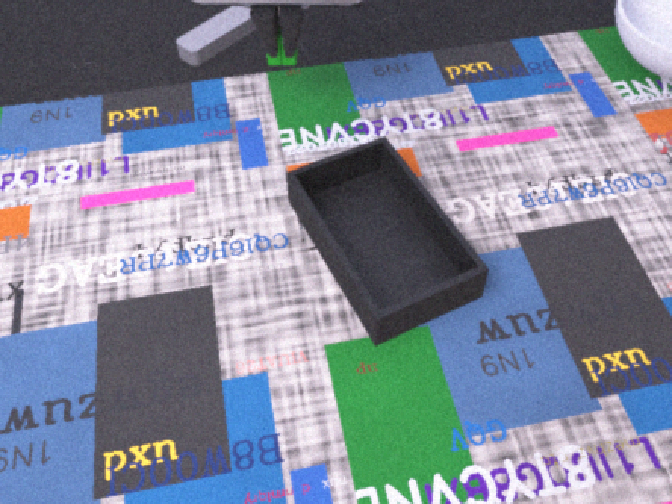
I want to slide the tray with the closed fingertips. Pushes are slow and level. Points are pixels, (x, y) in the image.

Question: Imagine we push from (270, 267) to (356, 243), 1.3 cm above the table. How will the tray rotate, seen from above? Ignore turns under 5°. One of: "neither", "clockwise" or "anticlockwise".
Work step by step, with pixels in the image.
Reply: In the image, it goes mostly right.
The center of mass is at (380, 237).
The push's line passes through the center of mass.
Pushing right, through the center of mass, slides it with almost no turn.
Answer: neither
